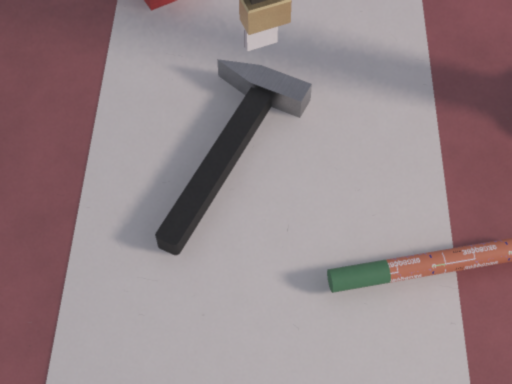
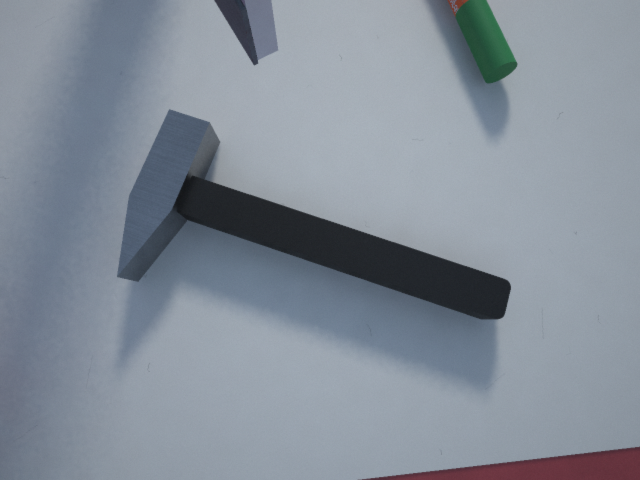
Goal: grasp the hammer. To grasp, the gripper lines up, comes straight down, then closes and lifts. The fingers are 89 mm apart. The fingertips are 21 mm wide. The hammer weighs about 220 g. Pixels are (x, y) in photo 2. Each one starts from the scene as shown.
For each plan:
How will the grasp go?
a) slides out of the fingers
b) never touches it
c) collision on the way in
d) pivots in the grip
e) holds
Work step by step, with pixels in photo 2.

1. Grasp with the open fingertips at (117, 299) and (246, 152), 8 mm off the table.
Way in: clear.
The fingers overlap it by 12 mm from their tips.
Width at the pads: 60 mm
Once gripped, the pads press on it about 10° from head-on.
Weight: about 220 g
Center of mass: (189, 191), 14 mm horizontally from the middle of where it's gripped
The pads can hold that.
Answer: e

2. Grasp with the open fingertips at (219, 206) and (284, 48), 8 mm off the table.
Way in: a finger hits the hammer at (235, 210).
Answer: c
